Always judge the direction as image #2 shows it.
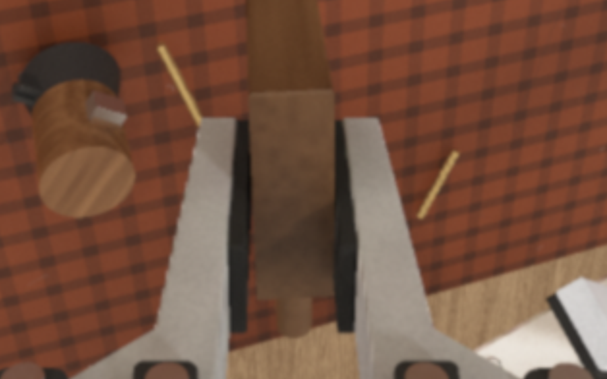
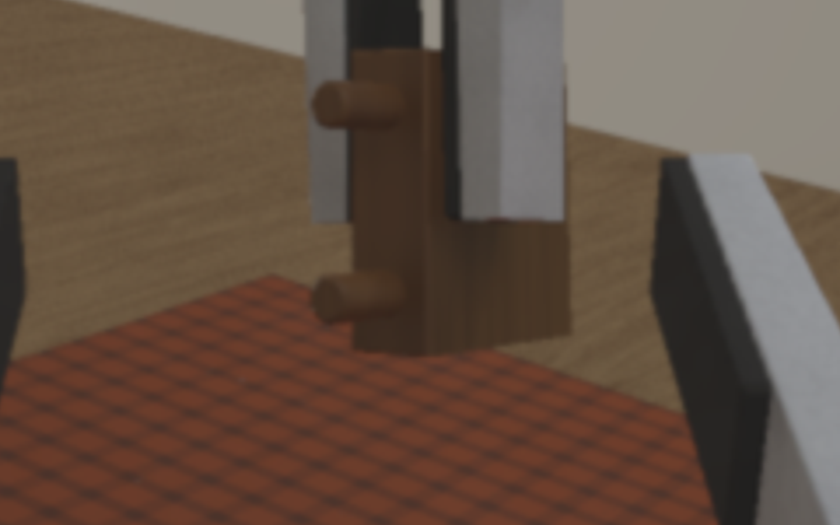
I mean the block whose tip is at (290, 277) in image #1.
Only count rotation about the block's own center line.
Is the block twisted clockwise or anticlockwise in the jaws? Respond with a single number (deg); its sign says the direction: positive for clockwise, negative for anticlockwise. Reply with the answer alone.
3
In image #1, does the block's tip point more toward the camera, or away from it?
away
